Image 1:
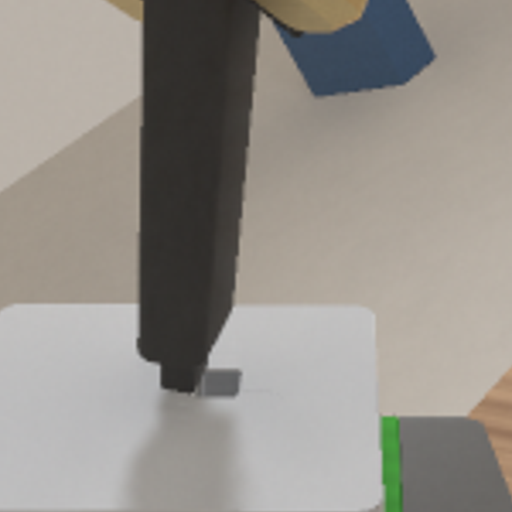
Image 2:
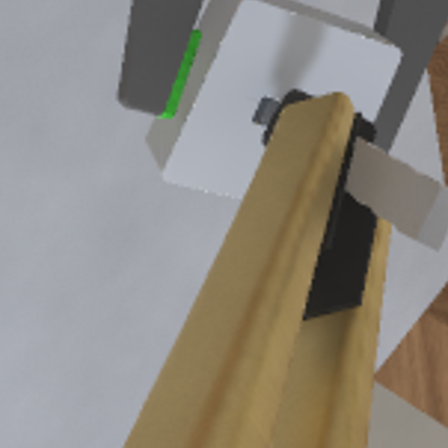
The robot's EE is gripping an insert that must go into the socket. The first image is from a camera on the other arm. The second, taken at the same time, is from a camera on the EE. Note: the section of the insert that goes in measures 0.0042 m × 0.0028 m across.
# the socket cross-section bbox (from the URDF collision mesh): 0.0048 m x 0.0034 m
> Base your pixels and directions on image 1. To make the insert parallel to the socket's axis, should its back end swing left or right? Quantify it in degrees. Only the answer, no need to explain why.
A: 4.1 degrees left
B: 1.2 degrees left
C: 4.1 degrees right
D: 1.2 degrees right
A
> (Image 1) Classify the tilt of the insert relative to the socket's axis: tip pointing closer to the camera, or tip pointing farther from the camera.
farther
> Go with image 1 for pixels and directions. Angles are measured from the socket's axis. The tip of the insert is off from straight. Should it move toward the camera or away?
toward
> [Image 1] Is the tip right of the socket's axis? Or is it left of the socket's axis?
left
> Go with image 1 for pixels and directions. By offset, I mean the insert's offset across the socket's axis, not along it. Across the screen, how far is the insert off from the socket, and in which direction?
2.6 mm to the left
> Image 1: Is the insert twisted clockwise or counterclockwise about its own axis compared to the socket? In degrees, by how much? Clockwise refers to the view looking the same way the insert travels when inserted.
Unclear from this view: probably between 34.0 degrees clockwise and 6.0 degrees clockwise. I'd look again from closer, or from another side.
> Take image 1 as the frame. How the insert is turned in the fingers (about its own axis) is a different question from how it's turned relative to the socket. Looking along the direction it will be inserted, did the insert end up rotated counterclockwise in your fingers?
Yes
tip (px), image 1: (184, 376)
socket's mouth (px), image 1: (218, 383)
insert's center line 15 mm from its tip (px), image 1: (193, 207)
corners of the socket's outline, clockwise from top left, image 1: (200, 369), (242, 369), (236, 397), (192, 397)
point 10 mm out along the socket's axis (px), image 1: (215, 264)
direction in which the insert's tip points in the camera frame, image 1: [-0.11, 0.91, 0.39]
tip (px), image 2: (280, 116)
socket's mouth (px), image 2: (265, 111)
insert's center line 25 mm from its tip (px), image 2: (323, 144)
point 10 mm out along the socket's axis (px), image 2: (282, 131)
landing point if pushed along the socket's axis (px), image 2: (279, 115)
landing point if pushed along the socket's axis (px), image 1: (184, 382)
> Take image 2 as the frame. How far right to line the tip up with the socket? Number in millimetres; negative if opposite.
-2.4
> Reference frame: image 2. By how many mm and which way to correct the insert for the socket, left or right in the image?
2.4 mm left
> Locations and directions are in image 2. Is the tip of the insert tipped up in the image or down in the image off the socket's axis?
down
